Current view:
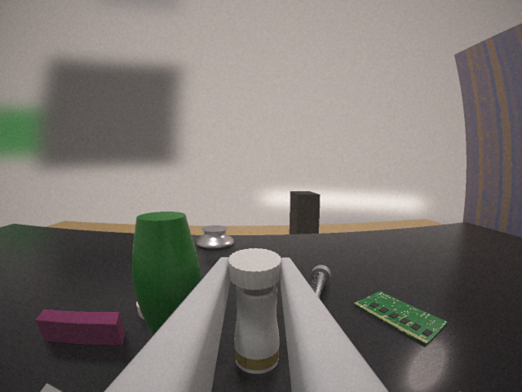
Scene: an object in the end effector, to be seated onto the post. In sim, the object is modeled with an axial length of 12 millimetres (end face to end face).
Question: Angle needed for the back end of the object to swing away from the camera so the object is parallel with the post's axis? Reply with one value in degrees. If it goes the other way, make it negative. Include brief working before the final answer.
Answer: If it were straight, the object would be seen about 65° from end-on
It's seen about 60° from end-on
Its back end leans 65 - 60 = 5° toward the camera, so its lower end points away from the camera
So: 5
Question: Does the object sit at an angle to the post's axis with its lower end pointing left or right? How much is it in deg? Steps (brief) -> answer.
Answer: Lower end at x=254, y=275
10 mm back along its center line: x=254, y=262
If it were straight, that would be at x=254, y=261
The difference has a component of 0.0 px left
At about 1.62 px/mm, that's 0.0 / 1.62 = 0.0 mm
Its back end leans asin(0.0 / 10) = 0° that way
So: 0°
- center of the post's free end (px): x=256, y=287
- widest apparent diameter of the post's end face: 39 px
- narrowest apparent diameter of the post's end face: 18 px
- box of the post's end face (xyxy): [236, 279, 276, 297]
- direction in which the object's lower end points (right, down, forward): [0.00, 0.98, 0.19]
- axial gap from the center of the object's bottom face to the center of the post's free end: 8.6 mm
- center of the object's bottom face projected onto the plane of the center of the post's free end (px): x=254, y=287
